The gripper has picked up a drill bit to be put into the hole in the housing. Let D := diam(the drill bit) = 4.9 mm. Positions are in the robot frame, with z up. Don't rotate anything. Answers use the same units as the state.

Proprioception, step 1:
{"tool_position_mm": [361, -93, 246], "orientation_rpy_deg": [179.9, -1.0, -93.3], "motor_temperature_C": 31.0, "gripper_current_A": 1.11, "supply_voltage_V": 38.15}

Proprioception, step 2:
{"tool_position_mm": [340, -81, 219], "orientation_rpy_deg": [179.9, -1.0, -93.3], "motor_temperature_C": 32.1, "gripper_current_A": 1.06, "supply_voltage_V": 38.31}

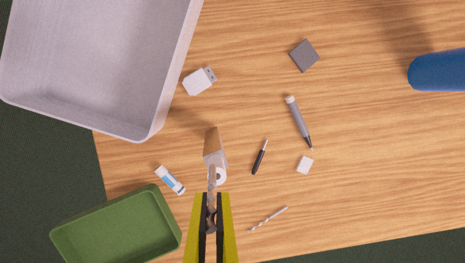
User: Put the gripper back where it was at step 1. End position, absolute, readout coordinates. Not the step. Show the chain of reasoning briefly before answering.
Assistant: Now at [340, -81, 219]
Move by [21, -12, 27]
x: 340 + 21 = 361
y: -81 - 12 = -93
z: 219 + 27 = 246
=> [361, -93, 246]
